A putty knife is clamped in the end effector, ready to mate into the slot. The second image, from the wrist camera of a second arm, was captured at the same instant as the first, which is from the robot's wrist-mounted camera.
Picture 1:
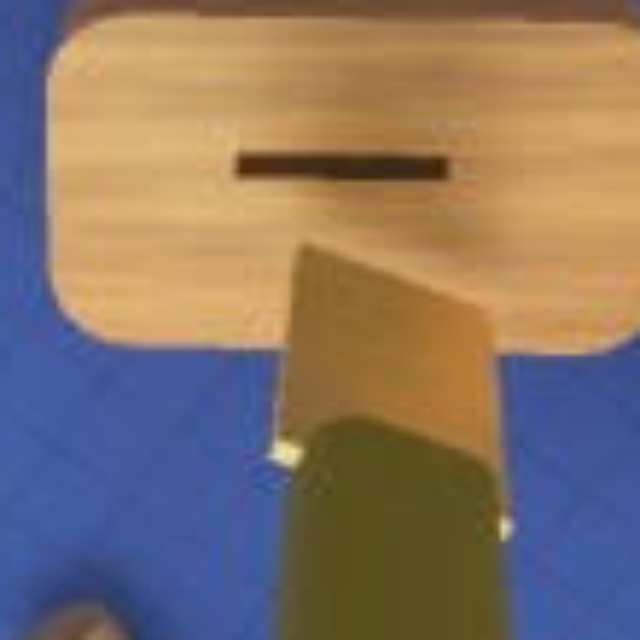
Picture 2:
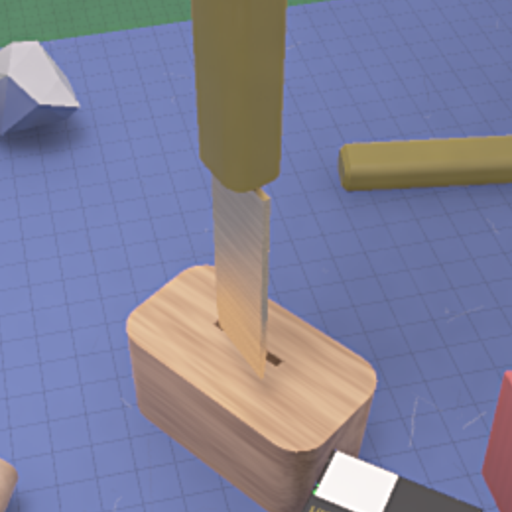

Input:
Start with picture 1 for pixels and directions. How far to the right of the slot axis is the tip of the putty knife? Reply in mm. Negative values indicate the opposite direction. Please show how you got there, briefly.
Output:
Tip at [391, 278], slot at [342, 167]
Gap along the axis ≈ 9.4 mm
Pushed straight in, it lands at [388, 251]
Its miss has a component of 38.8 px to the right
Scale that way ≈ 8.63 px/mm
Offset = 38.8 / 8.63 = 4.5 mm
Answer: +4.5

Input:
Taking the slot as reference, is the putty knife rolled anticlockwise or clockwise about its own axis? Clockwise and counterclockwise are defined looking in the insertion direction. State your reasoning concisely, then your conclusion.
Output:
Across its tip, its midline runs from [298, 244] to [484, 311]
Matched to the slot, that would run from [291, 275] to [491, 281]
So it's rolled about 19° clockwise
Answer: clockwise

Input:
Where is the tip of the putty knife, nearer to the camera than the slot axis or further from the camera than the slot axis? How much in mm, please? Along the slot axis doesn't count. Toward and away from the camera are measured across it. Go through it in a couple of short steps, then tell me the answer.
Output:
Picture 1: tip at [391, 278], slot at [342, 167]
Picture 2: tip at [241, 351], slot at [247, 341]
Let g be the gap along the axis, d the offset away from picture 1's camera, and s the offset to the right in picture 1
s ≈ 4.5 mm
In picture 1 it looks 12.7 mm out along the axis: 0.29 g + 0.96 d - 0.02 s = 12.7
In picture 2 it looks -2.6 mm out along the axis: 0.65 g - 0.65 d - 0.41 s = -2.6
Solving: g = 9.3 mm, d = 10.5 mm
Answer: further, 10.5 mm

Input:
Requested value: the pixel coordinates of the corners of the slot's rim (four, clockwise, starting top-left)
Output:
[237, 153], [448, 157], [447, 181], [236, 178]

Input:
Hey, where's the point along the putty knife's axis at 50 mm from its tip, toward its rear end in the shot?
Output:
[391, 449]

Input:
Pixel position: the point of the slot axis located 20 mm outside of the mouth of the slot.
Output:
[346, 222]

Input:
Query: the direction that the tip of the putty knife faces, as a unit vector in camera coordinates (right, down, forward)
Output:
[0.05, -0.45, 0.89]

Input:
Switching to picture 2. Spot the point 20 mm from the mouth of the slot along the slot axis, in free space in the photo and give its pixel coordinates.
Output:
[249, 294]

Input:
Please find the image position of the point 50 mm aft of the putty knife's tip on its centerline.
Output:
[239, 206]

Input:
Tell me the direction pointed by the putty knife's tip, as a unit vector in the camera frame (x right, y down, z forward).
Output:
[0.05, 0.58, 0.81]

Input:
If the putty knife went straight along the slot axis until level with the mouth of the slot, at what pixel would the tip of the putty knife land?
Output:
[240, 372]
